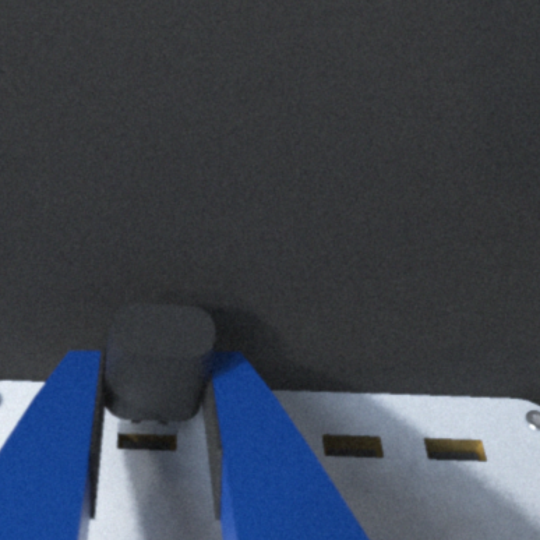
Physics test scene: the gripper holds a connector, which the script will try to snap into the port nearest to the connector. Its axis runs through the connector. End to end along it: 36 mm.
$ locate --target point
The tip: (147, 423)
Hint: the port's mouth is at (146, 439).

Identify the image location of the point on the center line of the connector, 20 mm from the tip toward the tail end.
(155, 375)
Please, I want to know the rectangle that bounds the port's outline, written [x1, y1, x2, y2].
[116, 427, 176, 451]
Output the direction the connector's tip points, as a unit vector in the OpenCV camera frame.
[-0.08, 0.68, 0.73]
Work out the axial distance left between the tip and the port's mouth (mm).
6.7
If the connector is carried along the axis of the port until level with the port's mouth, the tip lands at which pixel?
(146, 439)
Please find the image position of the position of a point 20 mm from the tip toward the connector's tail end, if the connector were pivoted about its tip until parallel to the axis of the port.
(151, 371)
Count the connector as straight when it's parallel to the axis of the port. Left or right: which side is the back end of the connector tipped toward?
Right
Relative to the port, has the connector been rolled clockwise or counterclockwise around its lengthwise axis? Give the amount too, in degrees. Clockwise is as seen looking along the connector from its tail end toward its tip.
1° counterclockwise
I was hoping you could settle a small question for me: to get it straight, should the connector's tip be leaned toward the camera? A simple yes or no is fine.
Yes
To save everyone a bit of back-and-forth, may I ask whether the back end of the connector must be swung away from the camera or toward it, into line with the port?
Away
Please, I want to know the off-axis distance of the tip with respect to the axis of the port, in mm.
0.1
